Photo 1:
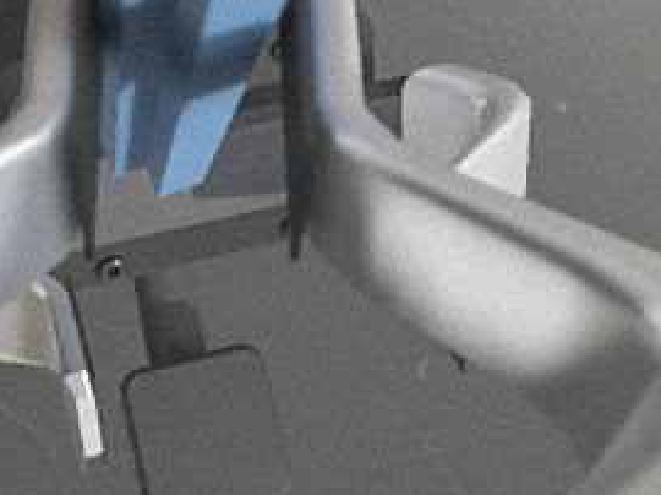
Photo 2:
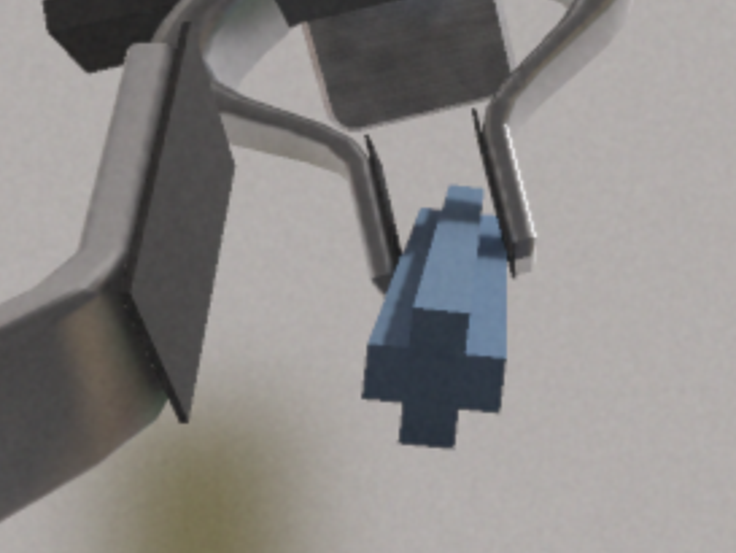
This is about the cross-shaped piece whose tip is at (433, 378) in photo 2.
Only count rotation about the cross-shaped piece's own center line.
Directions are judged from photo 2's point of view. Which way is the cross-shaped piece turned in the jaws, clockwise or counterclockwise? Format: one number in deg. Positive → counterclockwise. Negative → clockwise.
-20
